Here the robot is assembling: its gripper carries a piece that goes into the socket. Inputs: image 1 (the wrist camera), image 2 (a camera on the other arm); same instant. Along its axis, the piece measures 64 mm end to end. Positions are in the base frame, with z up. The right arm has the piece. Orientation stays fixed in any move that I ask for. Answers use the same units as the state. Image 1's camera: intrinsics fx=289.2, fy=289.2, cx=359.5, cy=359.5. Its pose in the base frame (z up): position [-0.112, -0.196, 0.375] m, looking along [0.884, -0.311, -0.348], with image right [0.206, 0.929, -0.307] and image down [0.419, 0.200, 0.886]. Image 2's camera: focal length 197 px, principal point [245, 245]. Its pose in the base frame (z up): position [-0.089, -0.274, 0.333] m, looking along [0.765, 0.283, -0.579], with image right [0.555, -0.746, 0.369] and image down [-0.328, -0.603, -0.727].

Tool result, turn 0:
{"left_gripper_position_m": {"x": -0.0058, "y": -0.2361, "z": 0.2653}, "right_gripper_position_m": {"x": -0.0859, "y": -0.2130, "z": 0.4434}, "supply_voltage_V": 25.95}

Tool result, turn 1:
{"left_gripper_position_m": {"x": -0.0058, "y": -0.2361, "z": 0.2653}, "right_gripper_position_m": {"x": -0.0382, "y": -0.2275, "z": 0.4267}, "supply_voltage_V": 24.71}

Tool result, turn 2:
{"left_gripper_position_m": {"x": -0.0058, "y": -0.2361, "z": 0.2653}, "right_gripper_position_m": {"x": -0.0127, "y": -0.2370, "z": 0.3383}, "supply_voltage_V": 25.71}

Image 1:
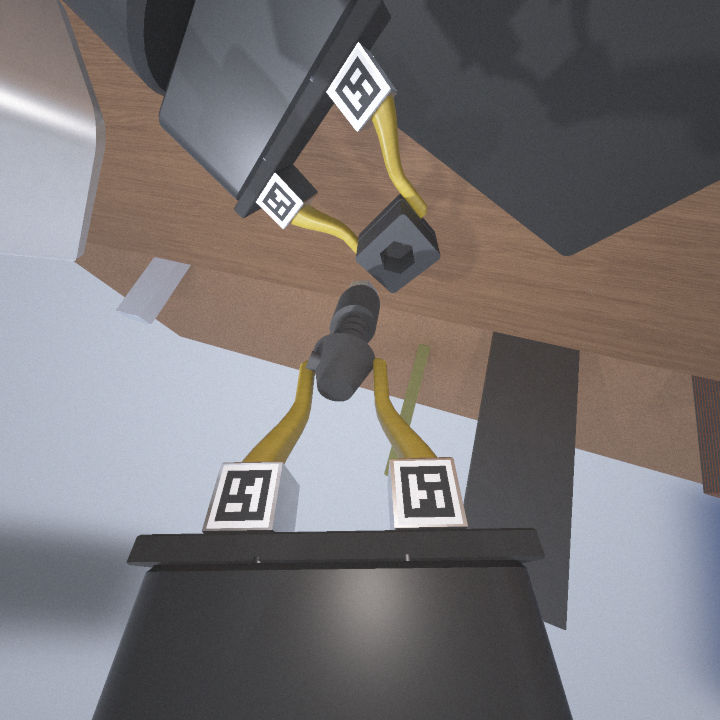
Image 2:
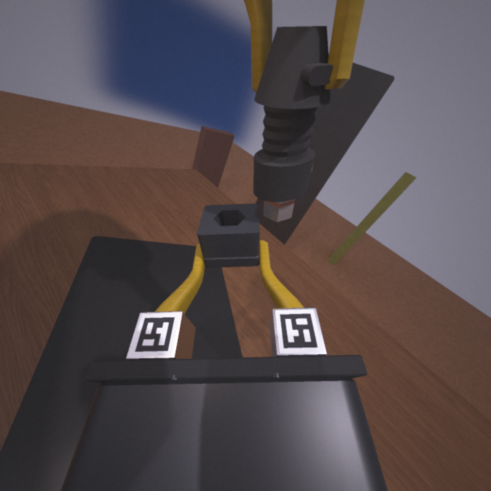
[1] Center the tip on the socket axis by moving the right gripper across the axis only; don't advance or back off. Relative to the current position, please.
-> {"x": -0.0148, "y": 0.0170, "z": -0.0100}
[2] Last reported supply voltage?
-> 25.71 V
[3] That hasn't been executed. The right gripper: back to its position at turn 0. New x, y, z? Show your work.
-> Now at {"x": -0.0127, "y": -0.2370, "z": 0.3383}
Move by {"x": -0.0732, "y": 0.0240, "z": 0.1051}
x: -0.0127 - 0.0732 = -0.0859
y: -0.2370 + 0.0240 = -0.2130
z: 0.3383 + 0.1051 = 0.4434
Final answer: {"x": -0.0859, "y": -0.2130, "z": 0.4434}
